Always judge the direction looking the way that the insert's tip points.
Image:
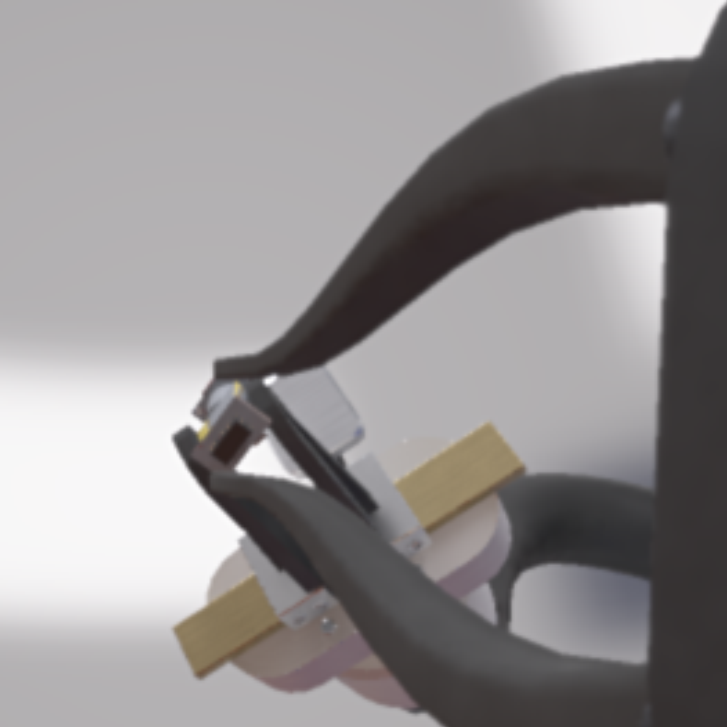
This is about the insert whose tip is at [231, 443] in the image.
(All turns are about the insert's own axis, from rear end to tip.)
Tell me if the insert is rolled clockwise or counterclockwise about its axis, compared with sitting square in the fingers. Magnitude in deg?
19° clockwise
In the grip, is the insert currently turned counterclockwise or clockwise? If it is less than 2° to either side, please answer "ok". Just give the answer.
Clockwise
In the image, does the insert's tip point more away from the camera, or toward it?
Toward
